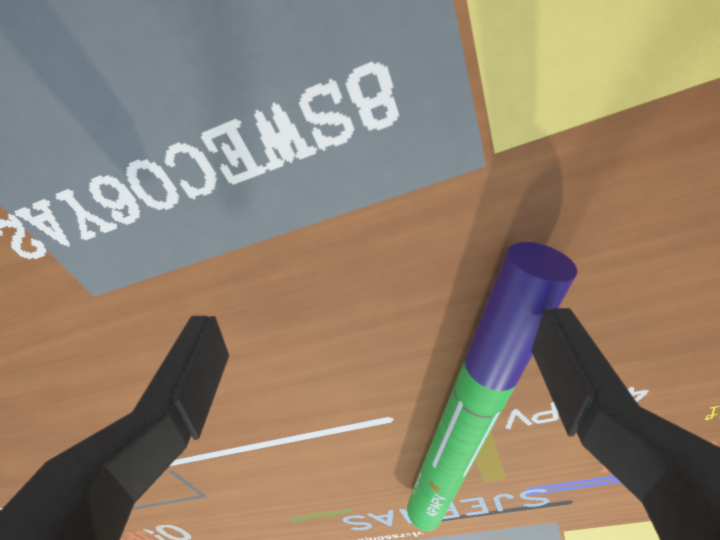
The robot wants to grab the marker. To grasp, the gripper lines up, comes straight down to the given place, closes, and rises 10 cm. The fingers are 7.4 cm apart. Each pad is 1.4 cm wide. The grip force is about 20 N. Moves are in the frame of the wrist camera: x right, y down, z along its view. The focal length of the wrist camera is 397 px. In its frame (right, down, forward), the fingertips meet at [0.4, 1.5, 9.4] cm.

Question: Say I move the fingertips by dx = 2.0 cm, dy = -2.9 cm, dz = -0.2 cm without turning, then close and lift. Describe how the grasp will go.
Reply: The fingers miss it, and close on air.

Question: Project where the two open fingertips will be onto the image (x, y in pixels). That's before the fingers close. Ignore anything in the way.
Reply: [306, 214] and [630, 204]

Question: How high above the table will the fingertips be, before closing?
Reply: 0.4 cm
